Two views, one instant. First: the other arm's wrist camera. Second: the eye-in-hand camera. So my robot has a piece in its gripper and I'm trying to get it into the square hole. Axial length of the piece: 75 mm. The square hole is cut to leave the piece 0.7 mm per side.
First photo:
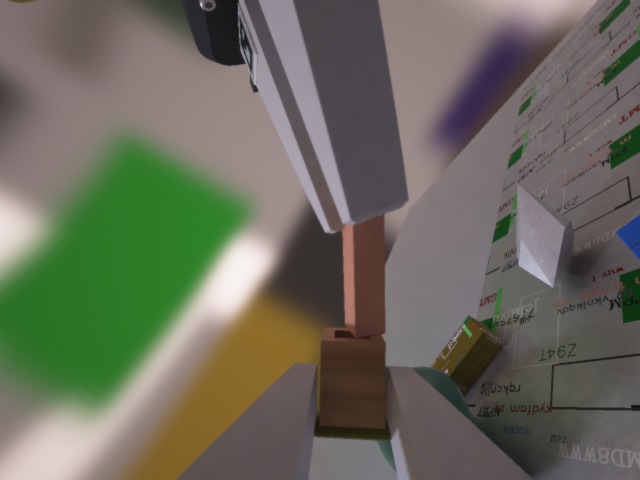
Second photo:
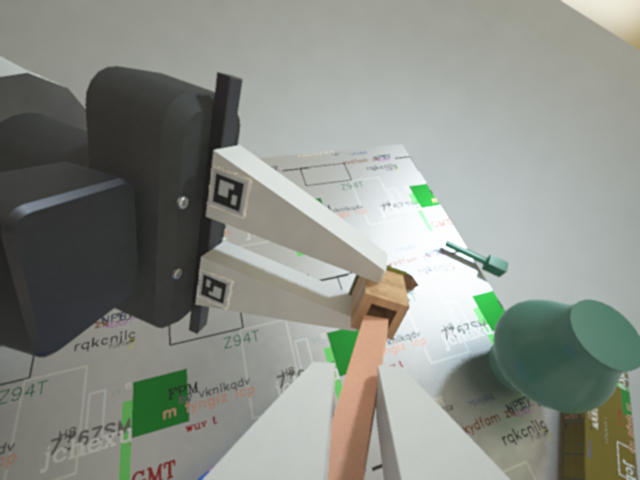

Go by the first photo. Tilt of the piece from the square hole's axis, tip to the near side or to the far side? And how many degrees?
Far side, 11.7°
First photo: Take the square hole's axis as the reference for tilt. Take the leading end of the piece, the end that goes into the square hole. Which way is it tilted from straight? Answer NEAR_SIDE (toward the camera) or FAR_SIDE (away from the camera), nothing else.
FAR_SIDE
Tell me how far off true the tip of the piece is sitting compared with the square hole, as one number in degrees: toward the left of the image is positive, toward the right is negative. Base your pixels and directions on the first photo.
-1.8°
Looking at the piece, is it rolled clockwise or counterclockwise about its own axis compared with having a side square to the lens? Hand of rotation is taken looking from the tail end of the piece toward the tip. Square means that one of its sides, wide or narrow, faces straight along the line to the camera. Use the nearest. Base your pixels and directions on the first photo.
Counterclockwise
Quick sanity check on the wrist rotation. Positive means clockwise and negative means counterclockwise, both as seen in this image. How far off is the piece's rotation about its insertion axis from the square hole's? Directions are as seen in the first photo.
-17.7°
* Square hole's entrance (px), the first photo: [352, 334]
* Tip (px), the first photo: [364, 330]
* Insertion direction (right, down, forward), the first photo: [-0.02, 1.00, -0.06]
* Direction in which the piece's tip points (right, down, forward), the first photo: [0.04, 0.99, 0.14]
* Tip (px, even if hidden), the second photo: [375, 326]
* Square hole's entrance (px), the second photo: [379, 317]
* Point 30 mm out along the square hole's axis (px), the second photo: [385, 381]
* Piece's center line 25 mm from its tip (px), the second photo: [365, 371]
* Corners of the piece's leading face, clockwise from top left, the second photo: [365, 315], [387, 319], [385, 337], [364, 333]
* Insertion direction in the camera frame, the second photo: [0.10, -0.45, 0.89]
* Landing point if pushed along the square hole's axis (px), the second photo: [375, 324]
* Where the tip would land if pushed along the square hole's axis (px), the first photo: [364, 334]
